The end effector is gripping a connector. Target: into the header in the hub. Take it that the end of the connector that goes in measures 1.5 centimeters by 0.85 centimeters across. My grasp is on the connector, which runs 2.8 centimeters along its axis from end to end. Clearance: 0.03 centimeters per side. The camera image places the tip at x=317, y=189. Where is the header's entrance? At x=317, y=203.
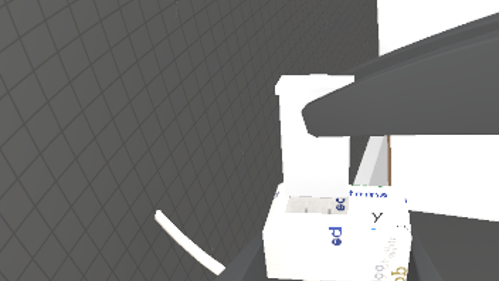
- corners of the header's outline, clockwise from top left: x=289, y=193, x=349, y=195, x=348, y=215, x=284, y=212
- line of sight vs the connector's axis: 60 degrees
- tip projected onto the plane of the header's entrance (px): x=317, y=203
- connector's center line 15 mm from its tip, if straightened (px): x=316, y=132
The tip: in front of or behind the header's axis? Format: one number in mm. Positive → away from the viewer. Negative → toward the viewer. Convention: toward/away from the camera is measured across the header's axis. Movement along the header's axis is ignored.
0
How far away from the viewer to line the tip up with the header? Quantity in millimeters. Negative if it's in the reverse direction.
0
